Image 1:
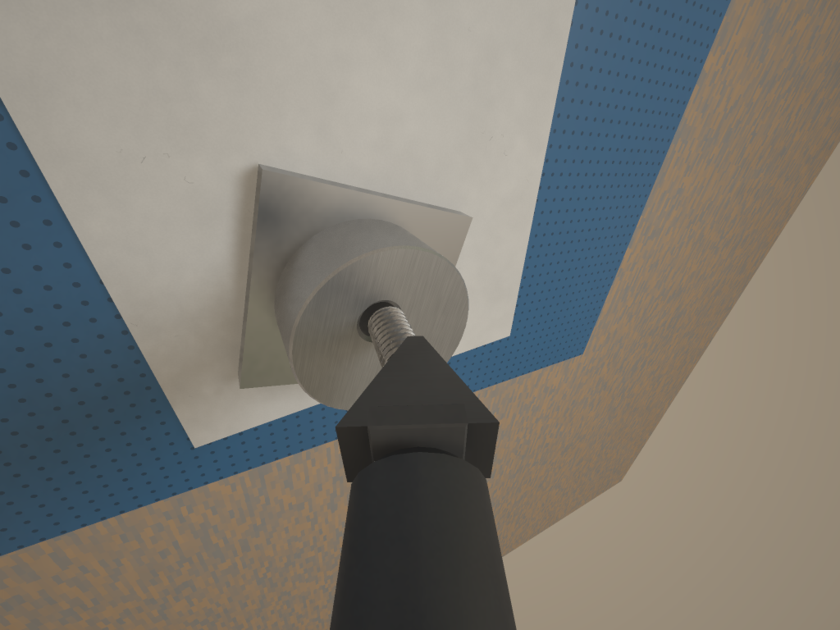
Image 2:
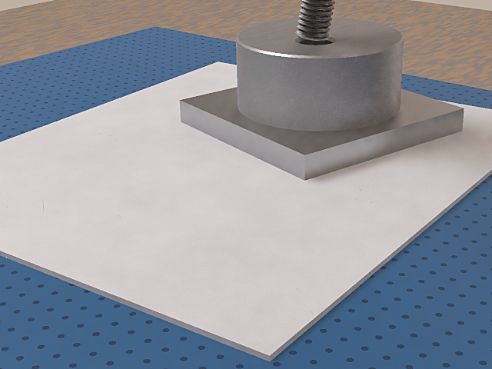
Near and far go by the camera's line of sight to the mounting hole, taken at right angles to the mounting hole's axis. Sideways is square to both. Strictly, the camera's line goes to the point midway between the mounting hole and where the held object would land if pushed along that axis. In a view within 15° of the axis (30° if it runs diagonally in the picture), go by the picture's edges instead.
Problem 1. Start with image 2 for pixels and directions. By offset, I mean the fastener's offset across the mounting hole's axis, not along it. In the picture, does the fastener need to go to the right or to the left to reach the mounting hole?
It needs to go to the right.

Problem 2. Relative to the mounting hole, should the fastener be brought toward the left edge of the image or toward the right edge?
It should be brought toward the right edge.

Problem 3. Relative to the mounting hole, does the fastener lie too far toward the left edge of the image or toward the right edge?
It lies too far toward the left edge.

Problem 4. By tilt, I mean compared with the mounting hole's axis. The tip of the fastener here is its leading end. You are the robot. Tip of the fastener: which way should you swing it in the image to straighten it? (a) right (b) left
a

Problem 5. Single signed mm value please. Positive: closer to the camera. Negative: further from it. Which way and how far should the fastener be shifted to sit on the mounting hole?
1.3

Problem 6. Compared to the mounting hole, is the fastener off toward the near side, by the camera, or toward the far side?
Toward the far side, 1.3 mm.
